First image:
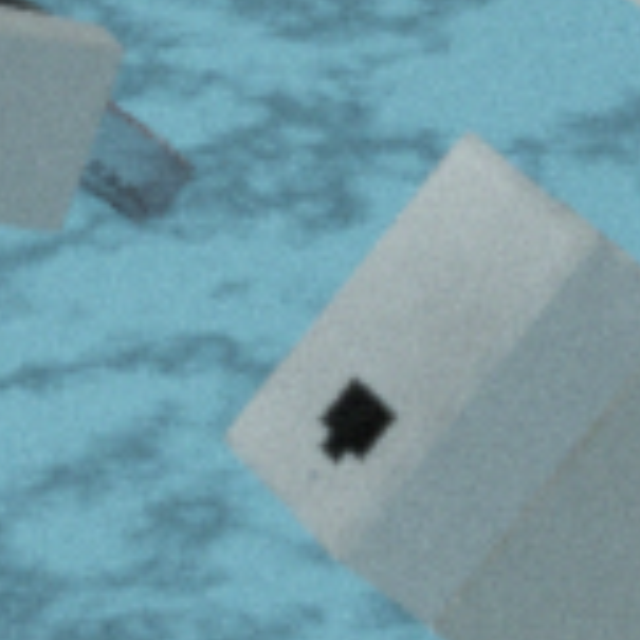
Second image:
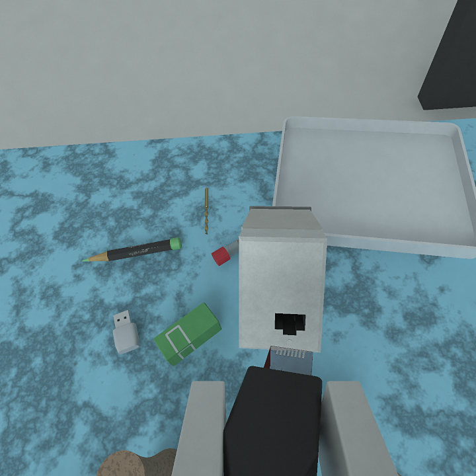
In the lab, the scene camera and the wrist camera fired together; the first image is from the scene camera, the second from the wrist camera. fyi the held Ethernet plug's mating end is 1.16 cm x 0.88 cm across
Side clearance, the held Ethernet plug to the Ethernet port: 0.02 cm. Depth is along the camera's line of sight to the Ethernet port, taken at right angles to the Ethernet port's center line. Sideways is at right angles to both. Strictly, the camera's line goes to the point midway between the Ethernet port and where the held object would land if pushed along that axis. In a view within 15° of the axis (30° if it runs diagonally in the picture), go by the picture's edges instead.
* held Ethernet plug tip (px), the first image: (165, 180)
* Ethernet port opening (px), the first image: (357, 418)
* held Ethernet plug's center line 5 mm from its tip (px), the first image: (130, 155)
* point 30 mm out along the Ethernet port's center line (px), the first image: (181, 289)
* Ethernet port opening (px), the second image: (290, 322)
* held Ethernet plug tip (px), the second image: (291, 358)
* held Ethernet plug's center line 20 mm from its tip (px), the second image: (280, 410)
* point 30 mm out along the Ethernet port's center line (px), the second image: (293, 366)
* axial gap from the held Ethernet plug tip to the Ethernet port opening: 40 mm
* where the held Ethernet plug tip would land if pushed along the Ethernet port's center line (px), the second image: (286, 301)
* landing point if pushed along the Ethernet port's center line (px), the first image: (398, 355)
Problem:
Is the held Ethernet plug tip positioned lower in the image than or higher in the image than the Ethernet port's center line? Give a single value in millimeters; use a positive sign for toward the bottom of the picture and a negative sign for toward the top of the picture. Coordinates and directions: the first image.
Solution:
-9
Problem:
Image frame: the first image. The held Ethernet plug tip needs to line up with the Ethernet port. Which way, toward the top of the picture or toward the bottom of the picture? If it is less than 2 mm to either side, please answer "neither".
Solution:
down
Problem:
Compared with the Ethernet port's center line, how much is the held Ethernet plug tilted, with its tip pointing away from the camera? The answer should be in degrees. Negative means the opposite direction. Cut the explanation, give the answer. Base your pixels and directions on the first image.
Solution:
-10
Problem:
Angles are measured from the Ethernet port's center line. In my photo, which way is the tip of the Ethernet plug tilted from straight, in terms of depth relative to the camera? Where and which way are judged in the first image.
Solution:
Toward the camera
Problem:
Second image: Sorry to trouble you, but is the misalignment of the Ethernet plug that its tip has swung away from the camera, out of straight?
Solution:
No
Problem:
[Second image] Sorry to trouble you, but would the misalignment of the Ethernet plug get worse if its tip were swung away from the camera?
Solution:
No
